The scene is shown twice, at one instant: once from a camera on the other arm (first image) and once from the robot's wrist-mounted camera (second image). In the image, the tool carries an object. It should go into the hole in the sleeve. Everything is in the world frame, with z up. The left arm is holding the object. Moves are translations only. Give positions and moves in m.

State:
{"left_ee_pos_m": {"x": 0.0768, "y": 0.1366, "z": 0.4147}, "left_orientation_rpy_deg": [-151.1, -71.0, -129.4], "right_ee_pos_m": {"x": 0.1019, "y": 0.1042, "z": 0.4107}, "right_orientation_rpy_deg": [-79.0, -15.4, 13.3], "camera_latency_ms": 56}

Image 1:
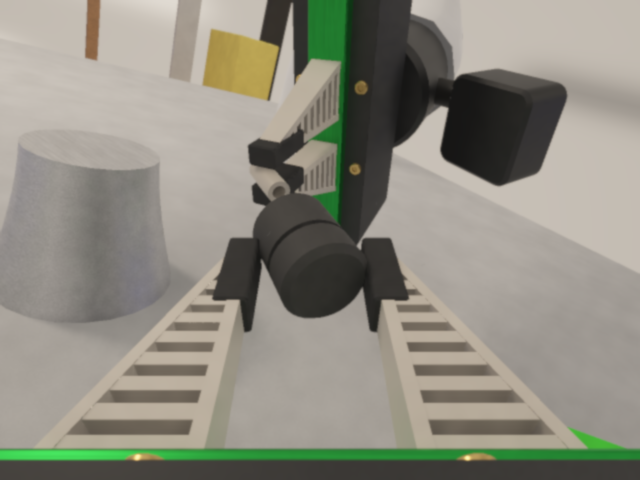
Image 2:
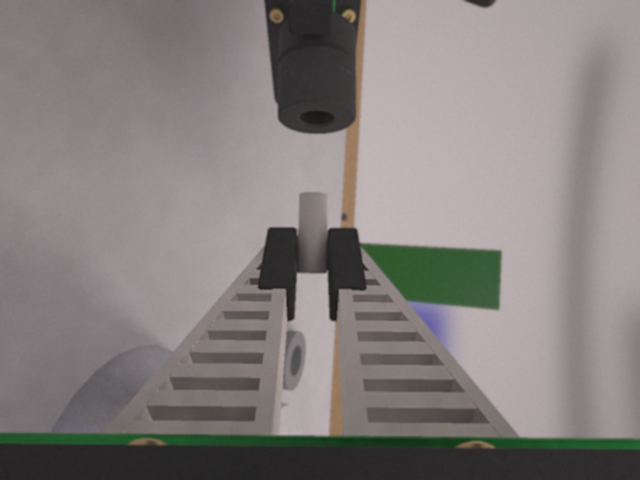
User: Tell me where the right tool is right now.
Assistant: {"x": 0.1019, "y": 0.1042, "z": 0.4107}

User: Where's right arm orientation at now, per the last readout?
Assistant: [-79.0, -15.4, 13.3]
